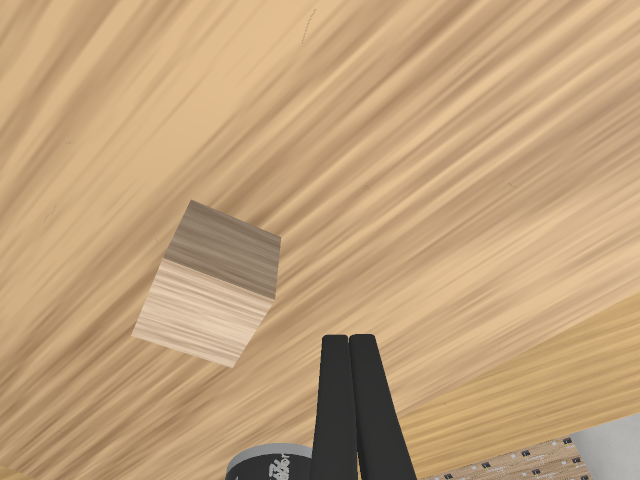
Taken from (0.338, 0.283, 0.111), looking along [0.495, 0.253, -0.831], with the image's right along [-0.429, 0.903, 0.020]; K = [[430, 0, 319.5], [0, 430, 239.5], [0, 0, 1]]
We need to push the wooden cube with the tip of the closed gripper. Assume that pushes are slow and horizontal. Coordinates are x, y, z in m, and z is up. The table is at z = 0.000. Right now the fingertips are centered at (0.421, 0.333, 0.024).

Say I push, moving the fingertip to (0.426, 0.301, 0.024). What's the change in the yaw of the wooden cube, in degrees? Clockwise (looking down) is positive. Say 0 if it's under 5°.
11
